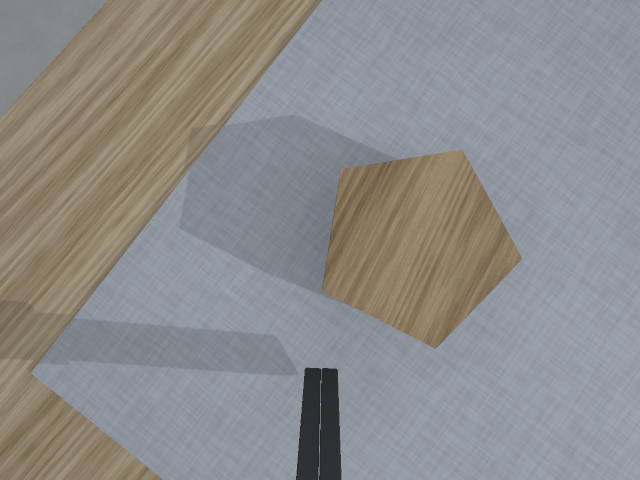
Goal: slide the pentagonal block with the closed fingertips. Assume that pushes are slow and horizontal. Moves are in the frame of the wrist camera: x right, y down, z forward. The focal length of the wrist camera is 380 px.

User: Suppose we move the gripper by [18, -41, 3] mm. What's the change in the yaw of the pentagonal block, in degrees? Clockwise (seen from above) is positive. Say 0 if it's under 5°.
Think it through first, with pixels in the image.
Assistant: The push goes from [321, 380] to [371, 265].
In the image, it goes mostly up.
The center of mass is at [405, 245]. Projected to the push's height, it's at [401, 246].
The push's line passes left of the center of mass.
Pushing up, left of the center of mass, turns it clockwise.
Answer: 8
